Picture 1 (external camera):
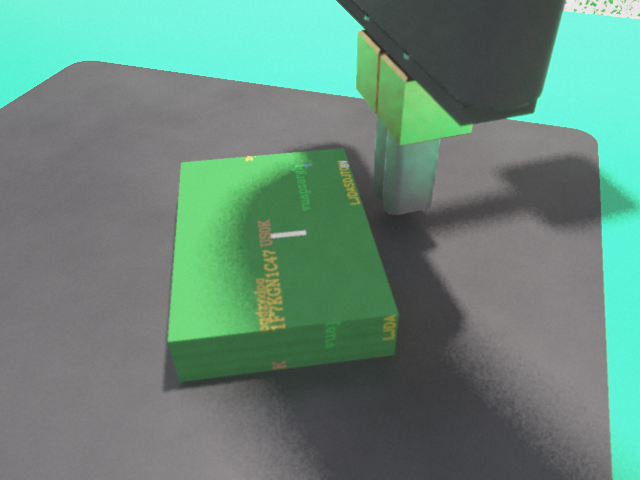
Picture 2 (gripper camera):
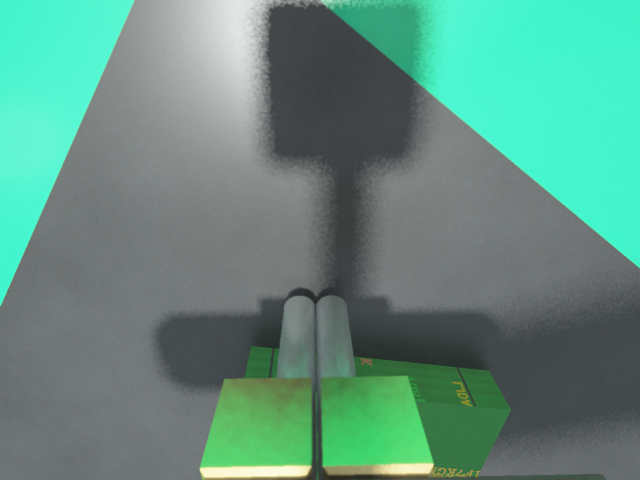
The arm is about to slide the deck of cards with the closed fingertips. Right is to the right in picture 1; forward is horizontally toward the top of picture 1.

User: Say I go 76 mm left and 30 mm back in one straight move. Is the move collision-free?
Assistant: No.
